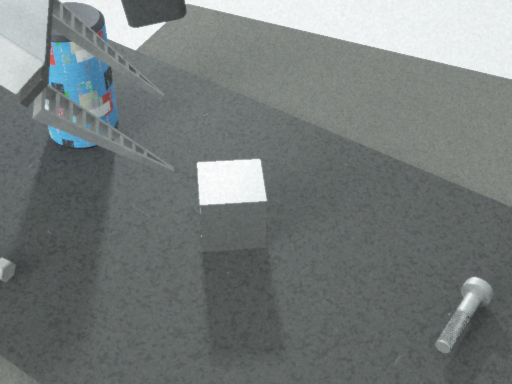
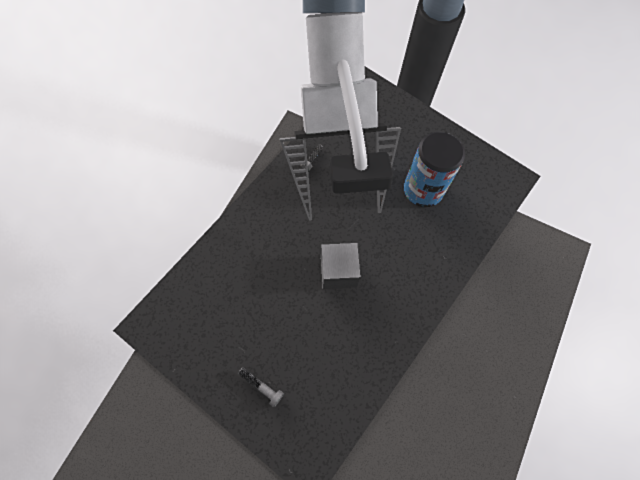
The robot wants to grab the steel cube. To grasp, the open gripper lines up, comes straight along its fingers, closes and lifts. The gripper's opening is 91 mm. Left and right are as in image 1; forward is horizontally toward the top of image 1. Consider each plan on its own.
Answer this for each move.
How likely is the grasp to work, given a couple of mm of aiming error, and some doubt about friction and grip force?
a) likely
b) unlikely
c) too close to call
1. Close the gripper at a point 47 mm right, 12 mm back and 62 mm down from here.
a
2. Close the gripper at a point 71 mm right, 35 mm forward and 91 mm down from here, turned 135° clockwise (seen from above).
b
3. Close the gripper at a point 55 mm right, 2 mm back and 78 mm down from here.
a
